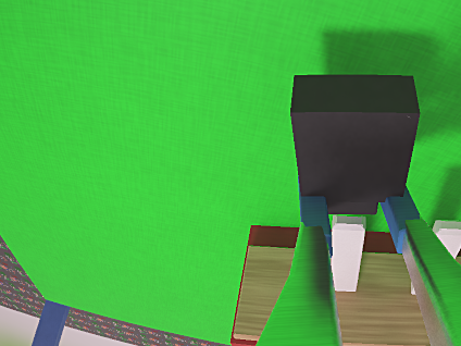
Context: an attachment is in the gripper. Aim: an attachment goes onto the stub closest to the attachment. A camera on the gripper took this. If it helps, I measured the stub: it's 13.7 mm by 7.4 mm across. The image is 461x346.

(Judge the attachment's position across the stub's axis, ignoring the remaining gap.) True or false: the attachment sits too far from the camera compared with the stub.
True
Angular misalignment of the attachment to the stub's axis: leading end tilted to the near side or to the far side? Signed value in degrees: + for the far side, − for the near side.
2
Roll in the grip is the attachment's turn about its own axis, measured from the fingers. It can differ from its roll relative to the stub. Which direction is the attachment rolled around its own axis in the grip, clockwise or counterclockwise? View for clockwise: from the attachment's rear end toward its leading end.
clockwise
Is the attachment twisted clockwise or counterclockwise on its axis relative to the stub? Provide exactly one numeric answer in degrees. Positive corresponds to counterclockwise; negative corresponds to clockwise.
2
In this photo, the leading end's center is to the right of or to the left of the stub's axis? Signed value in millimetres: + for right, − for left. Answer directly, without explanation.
0
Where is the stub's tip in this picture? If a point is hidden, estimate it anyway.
(349, 220)
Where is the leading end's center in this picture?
(351, 200)
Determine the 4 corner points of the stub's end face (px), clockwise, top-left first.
(335, 214), (363, 215), (362, 225), (335, 224)
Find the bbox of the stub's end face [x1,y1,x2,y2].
[335, 214, 363, 225]
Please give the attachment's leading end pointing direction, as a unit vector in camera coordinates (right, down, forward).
[0.09, 0.54, 0.84]
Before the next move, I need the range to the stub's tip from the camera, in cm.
17.5 cm
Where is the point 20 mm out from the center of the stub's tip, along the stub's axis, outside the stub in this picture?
(351, 190)
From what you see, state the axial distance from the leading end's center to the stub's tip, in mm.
11
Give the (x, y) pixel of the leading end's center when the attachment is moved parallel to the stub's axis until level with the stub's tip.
(349, 215)
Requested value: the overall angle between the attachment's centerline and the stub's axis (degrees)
2
